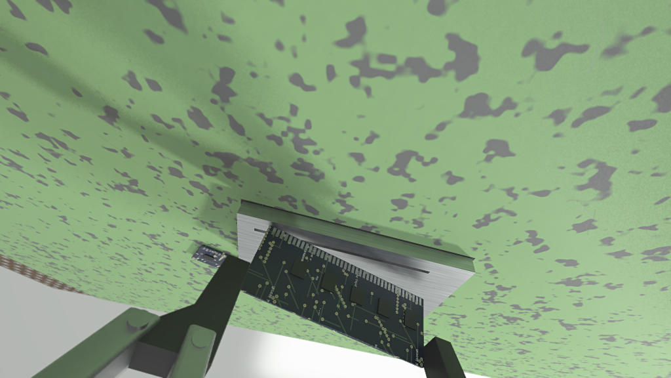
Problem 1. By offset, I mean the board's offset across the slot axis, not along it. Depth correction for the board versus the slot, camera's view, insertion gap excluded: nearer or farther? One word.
nearer

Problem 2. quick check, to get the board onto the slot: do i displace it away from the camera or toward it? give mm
toward the camera, 5.7 mm

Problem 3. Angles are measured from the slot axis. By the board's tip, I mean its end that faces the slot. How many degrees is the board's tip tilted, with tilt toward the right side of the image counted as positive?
4°

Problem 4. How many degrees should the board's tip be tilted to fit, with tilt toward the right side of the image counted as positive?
-4°

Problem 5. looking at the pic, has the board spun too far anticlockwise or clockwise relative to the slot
clockwise

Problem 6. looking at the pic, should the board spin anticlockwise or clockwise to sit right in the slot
anticlockwise

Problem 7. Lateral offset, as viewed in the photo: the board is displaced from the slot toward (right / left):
Right

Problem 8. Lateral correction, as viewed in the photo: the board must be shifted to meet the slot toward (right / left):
Left
